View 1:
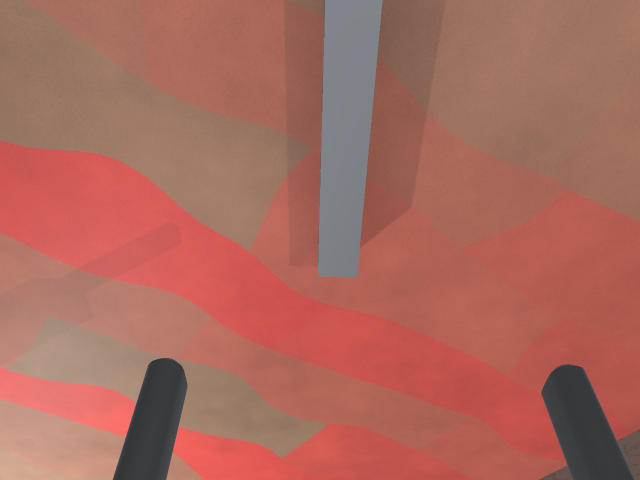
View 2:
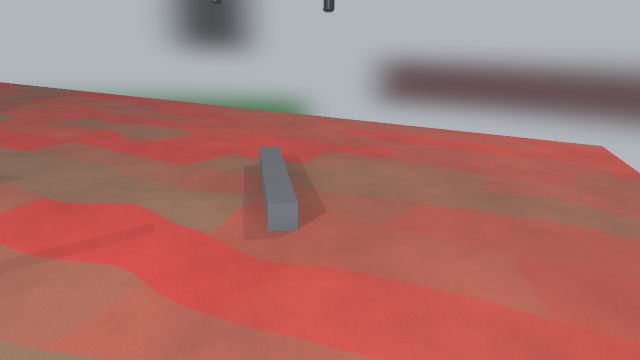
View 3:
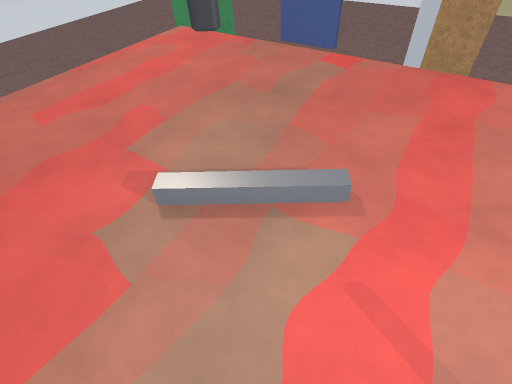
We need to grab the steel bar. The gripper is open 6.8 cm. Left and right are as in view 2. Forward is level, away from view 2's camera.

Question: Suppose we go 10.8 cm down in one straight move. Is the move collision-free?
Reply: Yes.
